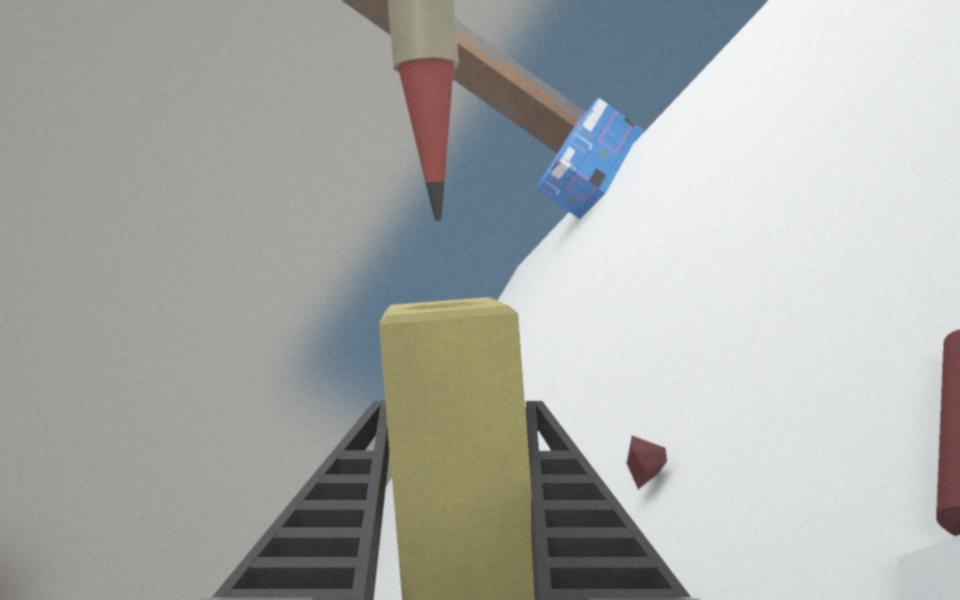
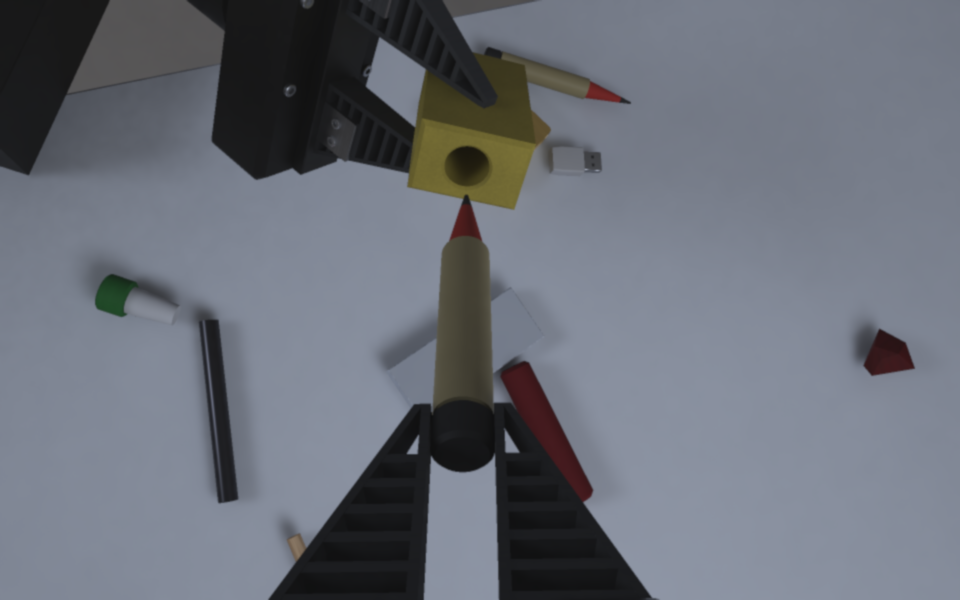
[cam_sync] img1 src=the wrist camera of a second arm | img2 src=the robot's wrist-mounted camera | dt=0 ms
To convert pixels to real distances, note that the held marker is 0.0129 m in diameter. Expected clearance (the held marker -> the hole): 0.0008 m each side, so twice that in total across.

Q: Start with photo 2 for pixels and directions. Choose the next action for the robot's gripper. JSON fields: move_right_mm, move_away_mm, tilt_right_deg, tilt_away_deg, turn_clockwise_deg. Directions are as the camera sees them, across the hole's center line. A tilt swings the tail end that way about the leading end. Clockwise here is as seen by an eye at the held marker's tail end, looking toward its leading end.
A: {"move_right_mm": 0.0, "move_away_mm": 0.0, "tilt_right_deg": 0, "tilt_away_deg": 0, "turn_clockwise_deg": 0}

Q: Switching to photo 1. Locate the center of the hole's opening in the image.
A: (444, 305)

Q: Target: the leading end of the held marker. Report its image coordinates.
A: (438, 220)

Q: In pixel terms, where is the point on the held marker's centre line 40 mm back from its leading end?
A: (422, 16)

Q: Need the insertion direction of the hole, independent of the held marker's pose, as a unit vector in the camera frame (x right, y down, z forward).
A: [0.07, 1.00, 0.05]

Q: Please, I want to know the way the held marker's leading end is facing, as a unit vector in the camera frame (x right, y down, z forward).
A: [0.07, 1.00, 0.05]

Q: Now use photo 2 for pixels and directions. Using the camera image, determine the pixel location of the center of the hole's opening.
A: (466, 168)

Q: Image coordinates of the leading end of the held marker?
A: (466, 196)

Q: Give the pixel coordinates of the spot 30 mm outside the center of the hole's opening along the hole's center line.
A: (466, 220)

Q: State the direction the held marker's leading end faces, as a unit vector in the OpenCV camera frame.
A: [-0.01, -0.63, 0.77]

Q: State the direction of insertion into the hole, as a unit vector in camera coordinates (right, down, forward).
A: [-0.01, -0.63, 0.77]

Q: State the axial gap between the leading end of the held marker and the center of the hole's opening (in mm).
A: 16.9 mm

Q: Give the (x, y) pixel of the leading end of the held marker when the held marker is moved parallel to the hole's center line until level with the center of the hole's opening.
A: (466, 168)

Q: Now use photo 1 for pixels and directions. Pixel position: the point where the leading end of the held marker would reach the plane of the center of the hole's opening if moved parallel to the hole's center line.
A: (444, 305)
